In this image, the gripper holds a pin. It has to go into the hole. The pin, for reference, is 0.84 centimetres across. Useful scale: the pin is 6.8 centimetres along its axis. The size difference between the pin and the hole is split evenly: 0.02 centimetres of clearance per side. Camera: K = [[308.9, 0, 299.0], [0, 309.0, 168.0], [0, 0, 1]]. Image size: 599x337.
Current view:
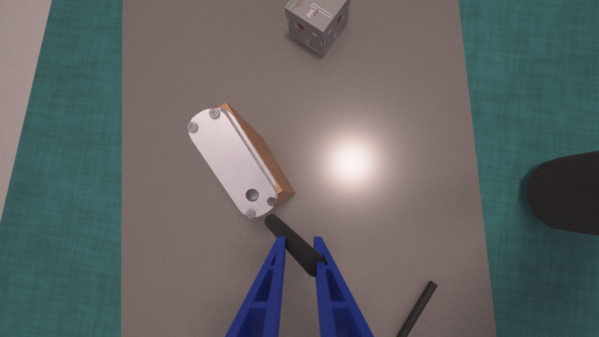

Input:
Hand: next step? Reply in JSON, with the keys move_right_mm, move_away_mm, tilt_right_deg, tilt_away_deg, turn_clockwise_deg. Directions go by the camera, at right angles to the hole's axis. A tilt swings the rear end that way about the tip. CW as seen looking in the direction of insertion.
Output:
{"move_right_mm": -13.6, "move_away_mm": -6.2, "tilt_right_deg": -14, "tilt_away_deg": 7, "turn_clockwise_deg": 0}

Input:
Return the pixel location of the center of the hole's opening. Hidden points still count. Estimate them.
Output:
x=252, y=195

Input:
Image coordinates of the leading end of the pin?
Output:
x=271, y=220

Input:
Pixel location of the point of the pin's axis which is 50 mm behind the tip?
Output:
x=300, y=250

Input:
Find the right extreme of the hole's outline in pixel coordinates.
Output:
x=258, y=196

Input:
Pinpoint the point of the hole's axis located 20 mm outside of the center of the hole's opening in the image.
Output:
x=249, y=203

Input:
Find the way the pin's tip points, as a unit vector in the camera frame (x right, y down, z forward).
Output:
[-0.33, -0.09, 0.94]

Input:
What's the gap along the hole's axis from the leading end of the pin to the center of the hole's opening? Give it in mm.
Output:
28 mm

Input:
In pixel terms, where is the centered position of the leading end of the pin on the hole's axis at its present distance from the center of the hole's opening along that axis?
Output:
x=248, y=207

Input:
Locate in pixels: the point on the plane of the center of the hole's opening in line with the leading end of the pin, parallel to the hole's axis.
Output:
x=271, y=206

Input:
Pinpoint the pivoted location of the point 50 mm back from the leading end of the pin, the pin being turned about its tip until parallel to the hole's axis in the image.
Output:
x=270, y=261

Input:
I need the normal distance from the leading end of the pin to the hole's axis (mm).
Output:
15 mm
